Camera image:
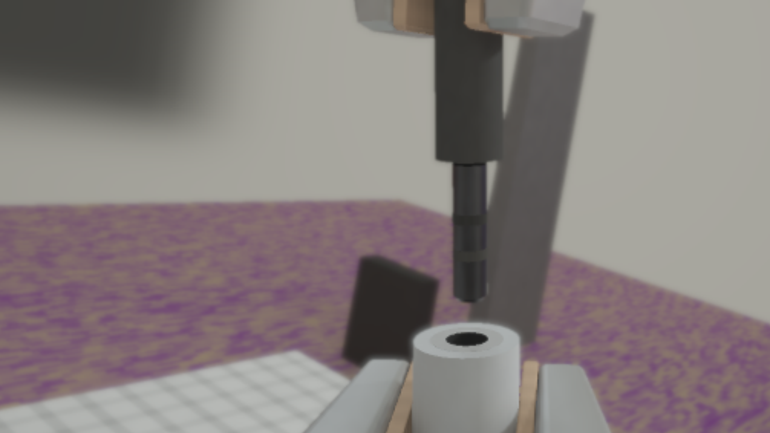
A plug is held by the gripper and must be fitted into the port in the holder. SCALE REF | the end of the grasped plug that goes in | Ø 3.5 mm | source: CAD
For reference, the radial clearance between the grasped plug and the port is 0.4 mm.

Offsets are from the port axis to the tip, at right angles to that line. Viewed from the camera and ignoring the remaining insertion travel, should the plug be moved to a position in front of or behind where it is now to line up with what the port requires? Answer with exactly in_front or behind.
behind
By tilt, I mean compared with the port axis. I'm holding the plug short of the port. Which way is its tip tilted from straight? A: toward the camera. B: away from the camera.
B
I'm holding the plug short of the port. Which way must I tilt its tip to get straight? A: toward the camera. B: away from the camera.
A
